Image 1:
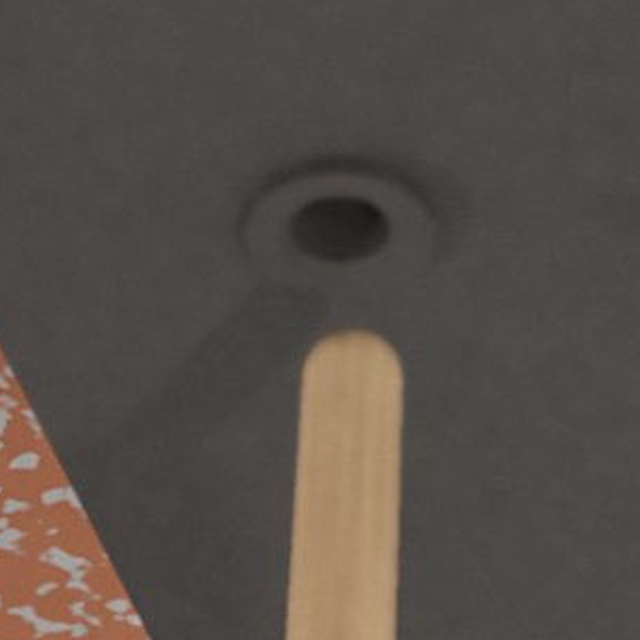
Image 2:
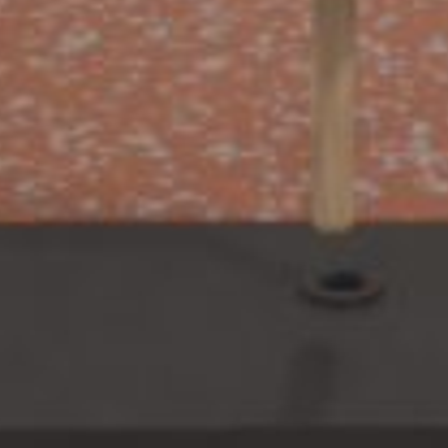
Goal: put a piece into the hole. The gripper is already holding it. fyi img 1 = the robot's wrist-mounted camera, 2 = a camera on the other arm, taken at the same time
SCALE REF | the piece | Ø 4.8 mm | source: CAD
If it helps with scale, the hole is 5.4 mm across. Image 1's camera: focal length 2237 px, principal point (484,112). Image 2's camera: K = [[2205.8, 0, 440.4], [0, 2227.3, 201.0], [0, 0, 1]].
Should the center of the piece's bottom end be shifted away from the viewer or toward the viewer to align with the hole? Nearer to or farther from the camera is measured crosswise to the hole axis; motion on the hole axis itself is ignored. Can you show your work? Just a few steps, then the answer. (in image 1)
Image 1: tip at (354,341), hole at (339,237)
Image 2: tip at (332,233), hole at (342,280)
Let g be the gap along the axis, d the offset away from image 1's camera, and s the offset to the right in image 1
s ≈ 0.8 mm
In image 1 it looks 5.2 mm out along the axis: 0.76 g + 0.65 d = 5.2
In image 2 it looks -1.1 mm across the axis (right is positive): -0.98 d - 0.2 s = -1.1
Solving: g = 6.0 mm, d = 1.0 mm
Final answer: toward

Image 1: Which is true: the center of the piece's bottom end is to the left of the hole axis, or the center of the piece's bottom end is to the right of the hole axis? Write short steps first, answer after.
Tip at (354,341), hole at (339,237)
Gap along the axis ≈ 6.0 mm
Pushed straight in, it lands at (354,249)
Its miss has a component of 14.6 px to the right
Scale that way ≈ 19.25 px/mm
Offset = 14.6 / 19.25 = 0.8 mm
Final answer: right

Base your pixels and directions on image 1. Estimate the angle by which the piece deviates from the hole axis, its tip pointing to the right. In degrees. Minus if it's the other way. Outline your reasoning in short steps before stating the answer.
Tip at (354,341)
10 mm back along its center line: (346,509)
If it were straight, that would be at (353,509)
The difference has a component of 7.3 px to the left
At about 21.2 px/mm, that's 7.3 / 21.2 = 0.3 mm
Its tail end leans asin(0.3 / 10) = 2° that way, so its tip points to the right
Final answer: 2
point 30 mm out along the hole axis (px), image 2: (341,27)
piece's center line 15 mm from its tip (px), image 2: (333,105)
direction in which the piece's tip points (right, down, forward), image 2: [-0.02, 0.94, 0.35]
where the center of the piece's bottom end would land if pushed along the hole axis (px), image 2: (332,282)

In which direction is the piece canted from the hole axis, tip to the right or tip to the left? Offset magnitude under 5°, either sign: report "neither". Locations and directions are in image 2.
neither
